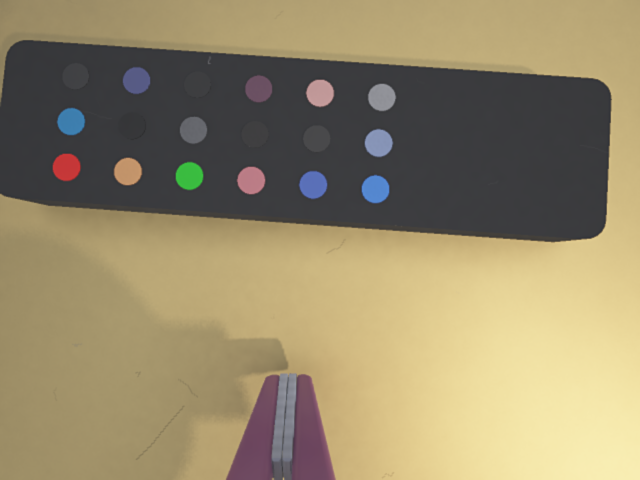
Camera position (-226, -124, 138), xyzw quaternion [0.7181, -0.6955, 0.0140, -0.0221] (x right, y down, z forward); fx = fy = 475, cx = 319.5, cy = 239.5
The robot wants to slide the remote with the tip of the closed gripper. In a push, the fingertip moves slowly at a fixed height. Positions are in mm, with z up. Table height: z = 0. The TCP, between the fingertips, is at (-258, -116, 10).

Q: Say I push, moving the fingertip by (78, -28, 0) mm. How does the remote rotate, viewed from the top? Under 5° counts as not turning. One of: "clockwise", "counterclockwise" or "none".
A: counterclockwise
